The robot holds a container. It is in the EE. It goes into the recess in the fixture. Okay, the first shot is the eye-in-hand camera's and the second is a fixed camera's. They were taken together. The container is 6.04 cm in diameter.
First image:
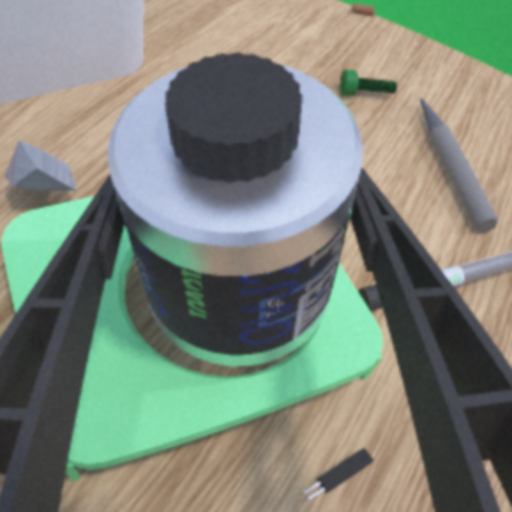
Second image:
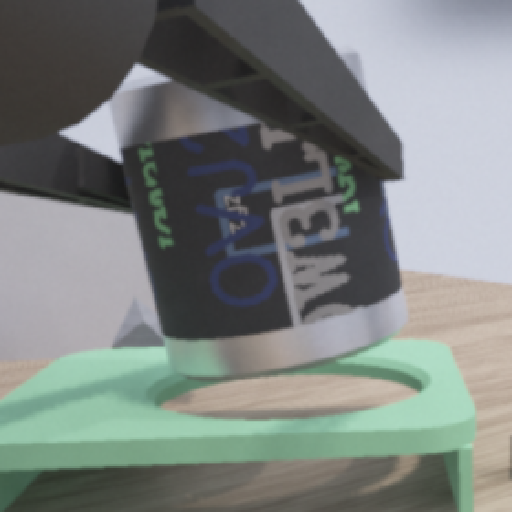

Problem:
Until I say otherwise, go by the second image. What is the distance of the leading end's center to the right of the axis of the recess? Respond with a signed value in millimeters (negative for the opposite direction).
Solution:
0.6
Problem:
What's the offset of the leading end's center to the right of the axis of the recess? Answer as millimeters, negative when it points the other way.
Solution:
0.6
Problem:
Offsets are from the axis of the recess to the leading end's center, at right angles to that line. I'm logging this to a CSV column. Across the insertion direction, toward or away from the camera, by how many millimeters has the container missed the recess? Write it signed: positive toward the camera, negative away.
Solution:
8.1
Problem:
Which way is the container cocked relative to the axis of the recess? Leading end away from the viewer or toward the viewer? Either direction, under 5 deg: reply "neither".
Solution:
neither
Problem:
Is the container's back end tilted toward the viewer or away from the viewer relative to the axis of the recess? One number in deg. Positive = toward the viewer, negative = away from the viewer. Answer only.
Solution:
1.0
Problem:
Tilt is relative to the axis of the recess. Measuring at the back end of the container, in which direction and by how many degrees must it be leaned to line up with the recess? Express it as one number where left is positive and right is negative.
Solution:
-9.0°
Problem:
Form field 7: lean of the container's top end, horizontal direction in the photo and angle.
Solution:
Left, 9.0°
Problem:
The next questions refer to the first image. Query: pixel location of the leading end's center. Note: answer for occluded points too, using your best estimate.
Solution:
[239, 282]
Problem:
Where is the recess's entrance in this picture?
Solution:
[223, 284]
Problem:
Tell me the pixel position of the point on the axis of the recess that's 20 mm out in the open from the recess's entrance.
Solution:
[228, 249]
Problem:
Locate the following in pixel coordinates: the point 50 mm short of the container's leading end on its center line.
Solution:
[236, 185]
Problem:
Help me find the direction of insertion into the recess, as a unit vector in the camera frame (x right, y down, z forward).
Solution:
[-0.11, 0.68, 0.72]
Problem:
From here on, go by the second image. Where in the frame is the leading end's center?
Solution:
[291, 346]
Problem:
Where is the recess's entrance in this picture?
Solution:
[290, 382]
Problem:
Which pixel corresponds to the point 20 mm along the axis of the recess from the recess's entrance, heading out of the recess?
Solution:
[287, 307]
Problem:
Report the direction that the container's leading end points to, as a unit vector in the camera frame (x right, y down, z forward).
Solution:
[0.17, 0.96, 0.20]
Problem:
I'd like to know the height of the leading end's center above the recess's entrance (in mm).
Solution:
11.2 mm
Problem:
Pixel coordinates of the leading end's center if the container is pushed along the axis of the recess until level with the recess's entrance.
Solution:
[293, 389]
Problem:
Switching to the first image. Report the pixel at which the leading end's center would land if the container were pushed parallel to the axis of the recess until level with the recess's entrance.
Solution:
[235, 301]
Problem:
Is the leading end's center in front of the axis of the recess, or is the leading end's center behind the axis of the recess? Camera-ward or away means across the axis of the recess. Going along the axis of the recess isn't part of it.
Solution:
In front
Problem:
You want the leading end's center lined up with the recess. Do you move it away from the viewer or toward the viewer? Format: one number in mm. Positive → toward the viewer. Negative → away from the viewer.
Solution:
-6.2
